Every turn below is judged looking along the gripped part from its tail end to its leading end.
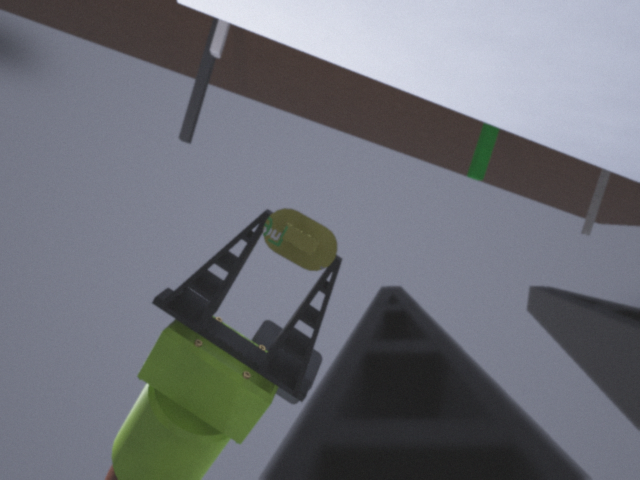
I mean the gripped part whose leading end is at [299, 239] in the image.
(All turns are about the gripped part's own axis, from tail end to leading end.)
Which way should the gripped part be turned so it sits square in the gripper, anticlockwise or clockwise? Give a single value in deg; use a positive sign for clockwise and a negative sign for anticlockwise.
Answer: -4
